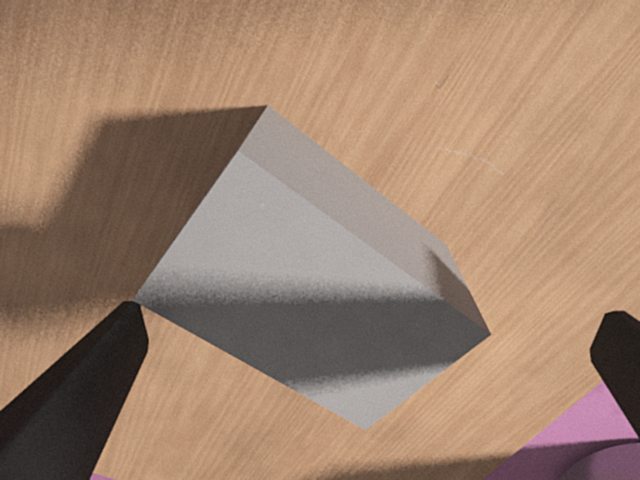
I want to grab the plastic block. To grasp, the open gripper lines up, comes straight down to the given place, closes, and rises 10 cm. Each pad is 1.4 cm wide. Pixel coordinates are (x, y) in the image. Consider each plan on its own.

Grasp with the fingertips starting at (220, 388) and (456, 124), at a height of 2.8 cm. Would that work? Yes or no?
Yes

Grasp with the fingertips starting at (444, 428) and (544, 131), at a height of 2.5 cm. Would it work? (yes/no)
no

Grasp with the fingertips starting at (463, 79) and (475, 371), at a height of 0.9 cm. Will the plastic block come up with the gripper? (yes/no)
no

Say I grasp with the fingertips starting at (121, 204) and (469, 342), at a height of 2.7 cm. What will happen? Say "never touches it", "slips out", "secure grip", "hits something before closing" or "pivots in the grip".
secure grip

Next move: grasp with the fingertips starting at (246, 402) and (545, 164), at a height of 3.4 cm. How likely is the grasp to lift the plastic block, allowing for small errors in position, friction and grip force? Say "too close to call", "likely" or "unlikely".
likely

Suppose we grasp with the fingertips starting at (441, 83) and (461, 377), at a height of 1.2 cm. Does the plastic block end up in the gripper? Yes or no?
No

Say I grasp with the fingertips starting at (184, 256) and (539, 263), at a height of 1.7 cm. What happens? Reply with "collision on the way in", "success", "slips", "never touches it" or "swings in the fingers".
collision on the way in

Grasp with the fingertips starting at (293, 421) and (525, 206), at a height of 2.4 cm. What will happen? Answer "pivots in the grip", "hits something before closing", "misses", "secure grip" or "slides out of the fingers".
secure grip

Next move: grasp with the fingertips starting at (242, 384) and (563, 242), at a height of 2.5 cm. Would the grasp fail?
No

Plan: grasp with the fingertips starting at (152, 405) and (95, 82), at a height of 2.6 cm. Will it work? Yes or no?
No

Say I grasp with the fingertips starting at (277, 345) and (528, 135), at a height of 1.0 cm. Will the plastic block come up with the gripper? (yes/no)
yes
